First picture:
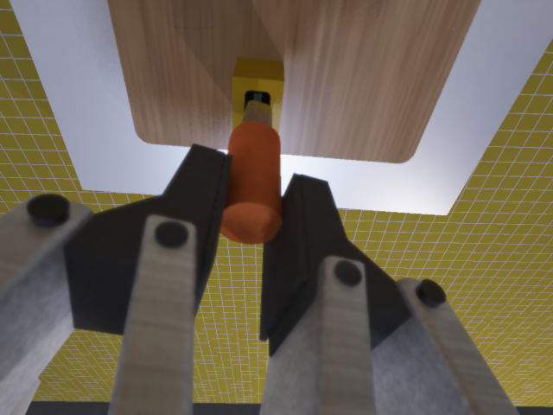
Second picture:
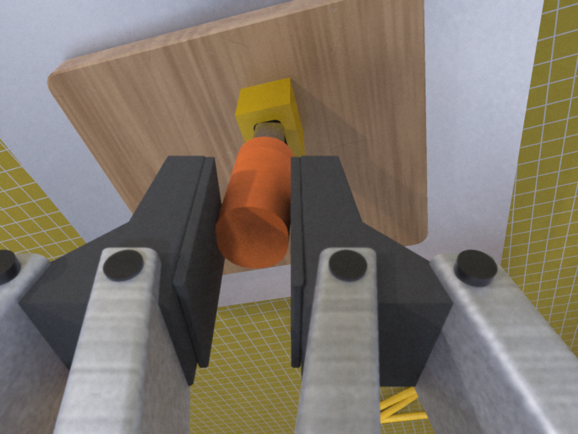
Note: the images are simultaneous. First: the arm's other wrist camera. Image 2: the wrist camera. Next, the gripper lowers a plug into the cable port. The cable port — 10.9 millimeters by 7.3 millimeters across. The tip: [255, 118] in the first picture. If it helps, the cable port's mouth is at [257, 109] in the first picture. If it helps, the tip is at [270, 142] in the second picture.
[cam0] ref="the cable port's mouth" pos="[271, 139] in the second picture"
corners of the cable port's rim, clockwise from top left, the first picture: [244, 89], [271, 92], [268, 127], [243, 125]
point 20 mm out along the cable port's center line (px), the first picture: [253, 147]
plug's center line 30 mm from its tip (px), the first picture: [251, 197]
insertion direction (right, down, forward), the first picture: [0.00, -0.68, 0.73]
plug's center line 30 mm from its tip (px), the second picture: [257, 212]
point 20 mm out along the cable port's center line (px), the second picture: [268, 188]
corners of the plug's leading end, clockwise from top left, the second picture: [255, 121], [284, 122], [284, 161], [257, 161]
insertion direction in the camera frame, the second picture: [0.00, -0.67, 0.74]
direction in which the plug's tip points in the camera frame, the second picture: [0.05, -0.59, 0.81]
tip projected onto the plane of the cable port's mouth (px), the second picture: [270, 135]
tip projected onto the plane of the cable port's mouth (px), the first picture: [256, 113]

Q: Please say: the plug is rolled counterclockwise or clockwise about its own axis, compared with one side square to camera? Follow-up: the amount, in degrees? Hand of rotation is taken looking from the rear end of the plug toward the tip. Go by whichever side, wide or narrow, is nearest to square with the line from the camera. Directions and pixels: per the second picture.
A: counterclockwise, 11°

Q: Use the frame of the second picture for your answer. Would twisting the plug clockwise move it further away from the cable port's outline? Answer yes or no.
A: Yes

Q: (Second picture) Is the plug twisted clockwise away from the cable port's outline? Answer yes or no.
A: Yes

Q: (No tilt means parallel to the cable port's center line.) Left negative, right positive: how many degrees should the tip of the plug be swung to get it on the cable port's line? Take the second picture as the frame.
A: -3°

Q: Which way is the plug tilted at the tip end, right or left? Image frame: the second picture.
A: Right

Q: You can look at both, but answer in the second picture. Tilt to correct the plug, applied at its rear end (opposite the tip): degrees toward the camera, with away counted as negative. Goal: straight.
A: -6°

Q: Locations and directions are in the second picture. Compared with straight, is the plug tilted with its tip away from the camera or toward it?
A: It's tilted with its tip away from the camera.

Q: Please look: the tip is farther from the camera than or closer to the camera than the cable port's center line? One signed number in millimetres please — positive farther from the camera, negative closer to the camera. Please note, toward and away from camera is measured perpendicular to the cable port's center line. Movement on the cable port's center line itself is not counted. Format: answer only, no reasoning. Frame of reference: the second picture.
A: -1.2

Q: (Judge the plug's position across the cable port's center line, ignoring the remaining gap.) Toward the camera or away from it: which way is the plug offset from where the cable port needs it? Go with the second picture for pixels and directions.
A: Toward
